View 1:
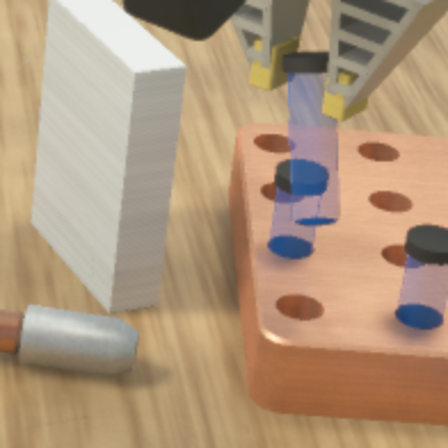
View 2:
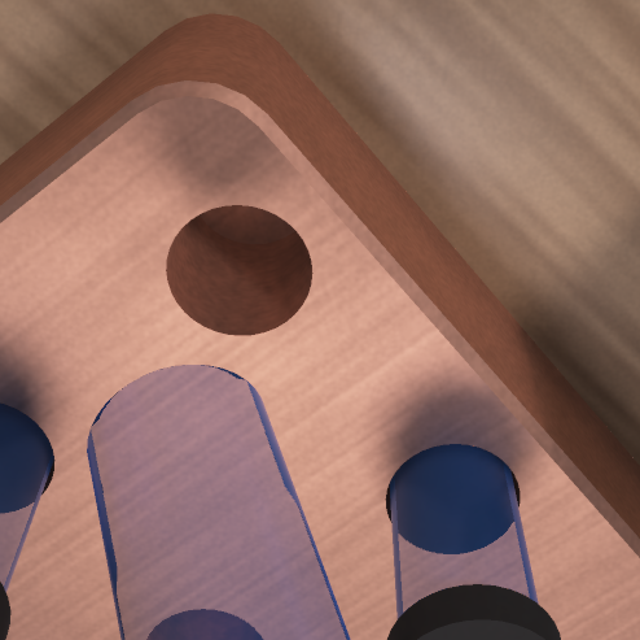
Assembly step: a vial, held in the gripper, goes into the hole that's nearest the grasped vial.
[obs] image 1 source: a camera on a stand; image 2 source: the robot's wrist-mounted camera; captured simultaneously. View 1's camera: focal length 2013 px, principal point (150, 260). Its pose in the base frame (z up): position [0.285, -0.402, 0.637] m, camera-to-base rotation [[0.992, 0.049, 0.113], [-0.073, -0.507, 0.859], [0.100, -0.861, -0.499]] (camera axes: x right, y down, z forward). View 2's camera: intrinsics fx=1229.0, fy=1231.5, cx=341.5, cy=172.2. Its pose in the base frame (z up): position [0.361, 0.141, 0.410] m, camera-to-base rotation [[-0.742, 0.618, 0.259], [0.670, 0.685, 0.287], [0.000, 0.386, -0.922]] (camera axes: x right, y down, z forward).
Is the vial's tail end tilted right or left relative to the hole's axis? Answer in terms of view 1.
left

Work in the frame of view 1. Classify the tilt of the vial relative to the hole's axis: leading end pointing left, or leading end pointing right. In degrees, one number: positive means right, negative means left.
10

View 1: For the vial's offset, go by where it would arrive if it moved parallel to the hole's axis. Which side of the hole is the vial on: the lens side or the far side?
the lens side

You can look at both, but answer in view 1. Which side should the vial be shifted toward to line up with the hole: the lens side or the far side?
the far side

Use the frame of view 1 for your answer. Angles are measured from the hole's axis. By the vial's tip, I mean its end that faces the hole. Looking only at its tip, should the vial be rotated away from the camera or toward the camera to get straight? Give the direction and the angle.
Away from the camera, 16°

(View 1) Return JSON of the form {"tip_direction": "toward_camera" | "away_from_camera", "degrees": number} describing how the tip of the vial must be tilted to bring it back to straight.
{"tip_direction": "away_from_camera", "degrees": 16}

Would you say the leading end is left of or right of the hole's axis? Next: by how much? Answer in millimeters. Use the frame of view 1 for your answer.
0.8 mm right

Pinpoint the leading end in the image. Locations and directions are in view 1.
(315, 221)

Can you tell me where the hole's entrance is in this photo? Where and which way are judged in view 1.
(299, 307)

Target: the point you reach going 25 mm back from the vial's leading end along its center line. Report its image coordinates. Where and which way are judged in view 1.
(313, 148)

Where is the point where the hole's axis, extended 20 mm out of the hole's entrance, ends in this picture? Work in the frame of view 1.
(307, 257)

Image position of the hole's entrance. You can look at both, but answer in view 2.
(239, 271)

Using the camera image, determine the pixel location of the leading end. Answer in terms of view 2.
(176, 428)

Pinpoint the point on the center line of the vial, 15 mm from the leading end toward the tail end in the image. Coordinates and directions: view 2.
(211, 556)

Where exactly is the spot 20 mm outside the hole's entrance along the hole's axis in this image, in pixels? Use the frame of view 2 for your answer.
(224, 362)

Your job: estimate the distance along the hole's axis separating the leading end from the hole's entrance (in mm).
36.4

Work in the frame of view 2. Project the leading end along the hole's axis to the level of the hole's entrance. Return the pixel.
(215, 247)

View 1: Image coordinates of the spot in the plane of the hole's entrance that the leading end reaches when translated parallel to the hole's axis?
(300, 313)

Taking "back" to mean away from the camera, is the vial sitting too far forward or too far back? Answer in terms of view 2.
too far forward

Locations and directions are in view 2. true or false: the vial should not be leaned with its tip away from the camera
false

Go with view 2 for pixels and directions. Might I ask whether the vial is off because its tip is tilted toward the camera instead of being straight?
Yes
